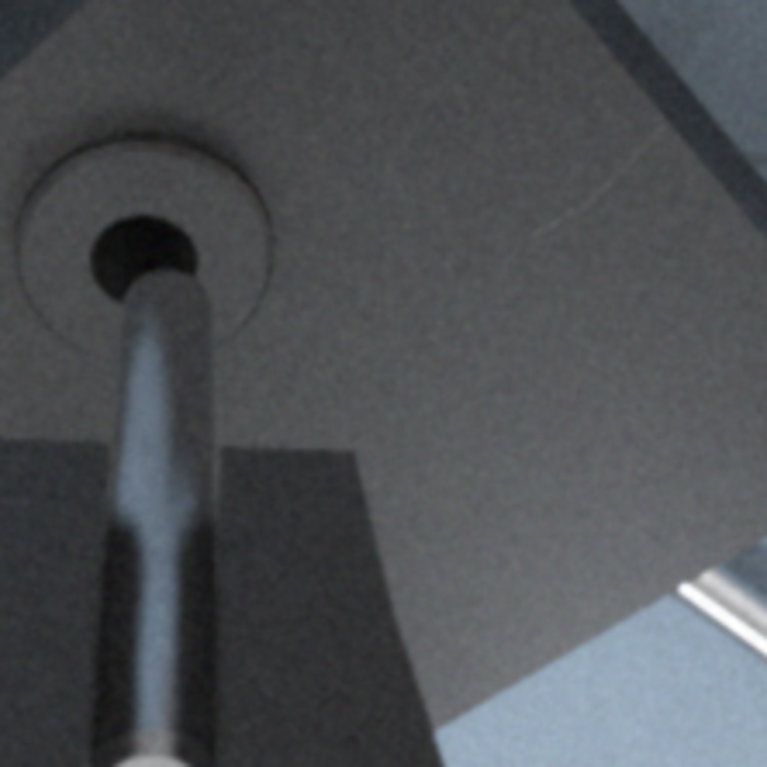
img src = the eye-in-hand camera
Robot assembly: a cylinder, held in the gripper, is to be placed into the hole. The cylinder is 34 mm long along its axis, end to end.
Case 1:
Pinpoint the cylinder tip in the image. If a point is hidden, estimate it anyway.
(167, 303)

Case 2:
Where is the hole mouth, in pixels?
(144, 262)

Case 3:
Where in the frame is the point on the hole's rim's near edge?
(145, 214)

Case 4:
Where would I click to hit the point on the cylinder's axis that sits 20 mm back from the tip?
(160, 544)

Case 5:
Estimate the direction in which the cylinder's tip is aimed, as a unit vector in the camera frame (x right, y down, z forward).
[0.02, -0.59, 0.81]

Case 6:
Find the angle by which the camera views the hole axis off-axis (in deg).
32°

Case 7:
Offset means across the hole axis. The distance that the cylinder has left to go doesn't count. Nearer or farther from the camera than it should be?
nearer

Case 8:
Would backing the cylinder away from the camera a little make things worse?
No

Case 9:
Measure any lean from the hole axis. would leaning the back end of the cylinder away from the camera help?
yes

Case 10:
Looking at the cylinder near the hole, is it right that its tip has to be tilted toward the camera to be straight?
Yes
